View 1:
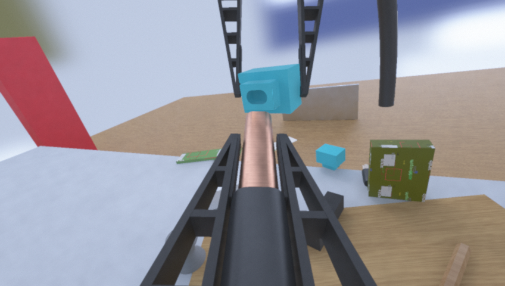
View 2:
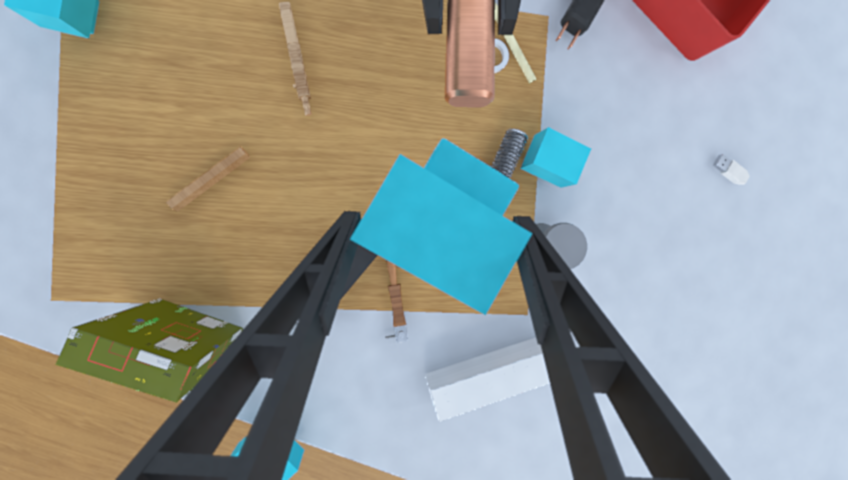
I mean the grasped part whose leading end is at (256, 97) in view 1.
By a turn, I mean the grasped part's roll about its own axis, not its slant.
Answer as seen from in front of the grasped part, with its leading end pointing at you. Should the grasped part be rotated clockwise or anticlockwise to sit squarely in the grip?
Clockwise
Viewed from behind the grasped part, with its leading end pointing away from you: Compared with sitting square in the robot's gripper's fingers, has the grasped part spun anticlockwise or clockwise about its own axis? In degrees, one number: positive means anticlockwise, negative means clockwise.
-9
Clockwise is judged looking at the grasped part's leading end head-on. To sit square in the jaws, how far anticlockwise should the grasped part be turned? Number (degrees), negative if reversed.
-9
